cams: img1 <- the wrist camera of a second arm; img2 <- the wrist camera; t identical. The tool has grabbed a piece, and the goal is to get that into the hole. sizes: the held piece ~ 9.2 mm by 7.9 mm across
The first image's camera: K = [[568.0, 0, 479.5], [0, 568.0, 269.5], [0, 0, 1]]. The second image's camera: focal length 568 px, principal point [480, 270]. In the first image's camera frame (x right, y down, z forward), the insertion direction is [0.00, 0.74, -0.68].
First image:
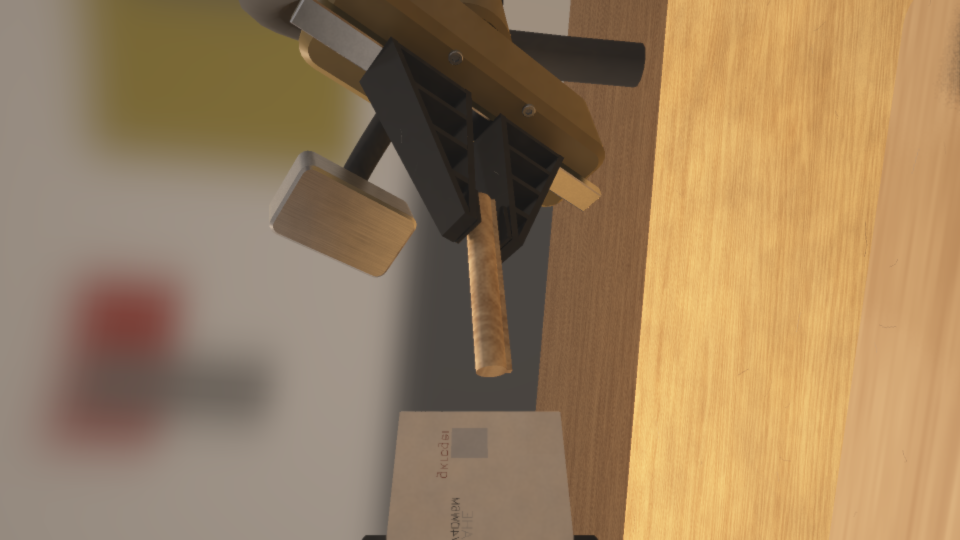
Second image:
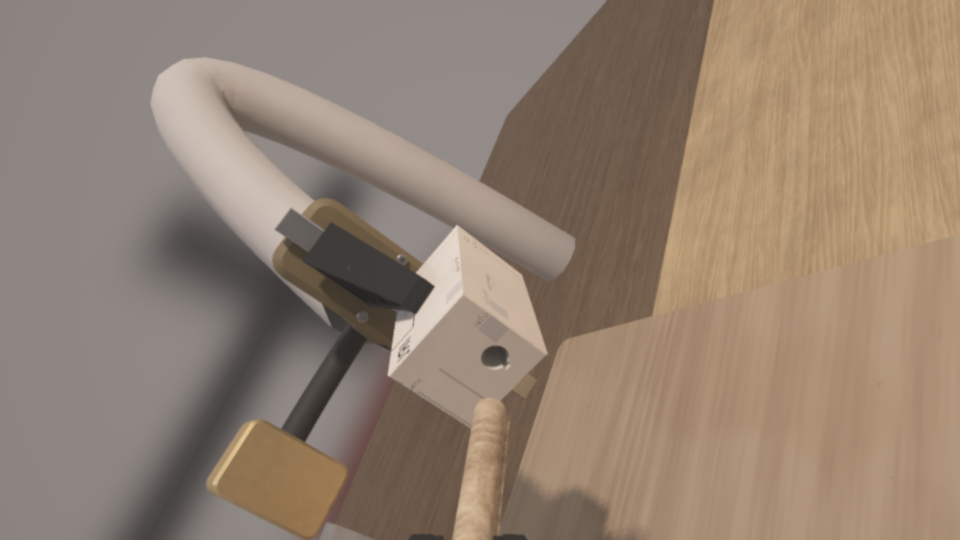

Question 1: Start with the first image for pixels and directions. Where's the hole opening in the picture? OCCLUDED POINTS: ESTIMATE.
[499, 461]

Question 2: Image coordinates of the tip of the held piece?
[491, 371]

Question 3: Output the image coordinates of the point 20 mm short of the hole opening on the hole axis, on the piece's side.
[497, 386]

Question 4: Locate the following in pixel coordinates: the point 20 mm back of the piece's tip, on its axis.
[485, 302]

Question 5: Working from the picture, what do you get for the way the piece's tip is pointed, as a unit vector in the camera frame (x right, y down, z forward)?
[0.07, 0.85, -0.52]

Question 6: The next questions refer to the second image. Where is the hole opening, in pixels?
[495, 357]

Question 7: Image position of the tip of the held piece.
[490, 409]

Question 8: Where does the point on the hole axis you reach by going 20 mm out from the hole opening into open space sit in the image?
[502, 399]

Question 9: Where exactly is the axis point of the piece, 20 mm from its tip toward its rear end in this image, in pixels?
[481, 472]

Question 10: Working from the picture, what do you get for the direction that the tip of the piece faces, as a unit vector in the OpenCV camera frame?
[0.11, -0.49, 0.86]

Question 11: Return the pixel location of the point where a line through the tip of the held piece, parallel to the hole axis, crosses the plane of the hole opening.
[484, 361]

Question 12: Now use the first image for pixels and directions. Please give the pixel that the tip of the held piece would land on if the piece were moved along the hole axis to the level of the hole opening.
[492, 455]

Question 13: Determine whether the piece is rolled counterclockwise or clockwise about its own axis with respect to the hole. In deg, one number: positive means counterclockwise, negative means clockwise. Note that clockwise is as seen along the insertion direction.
+10

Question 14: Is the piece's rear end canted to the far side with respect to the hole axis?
no

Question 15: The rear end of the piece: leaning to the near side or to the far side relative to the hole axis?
near side

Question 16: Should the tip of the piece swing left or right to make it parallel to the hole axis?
left

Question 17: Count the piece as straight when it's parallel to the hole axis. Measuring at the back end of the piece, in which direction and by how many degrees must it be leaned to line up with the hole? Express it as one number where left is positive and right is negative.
-3°

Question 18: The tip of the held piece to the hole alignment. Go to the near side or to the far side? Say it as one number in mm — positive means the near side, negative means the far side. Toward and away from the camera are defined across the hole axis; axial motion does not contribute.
-3.1

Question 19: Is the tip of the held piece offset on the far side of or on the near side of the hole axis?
near side

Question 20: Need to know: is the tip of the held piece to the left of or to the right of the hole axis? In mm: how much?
left, 1.5 mm
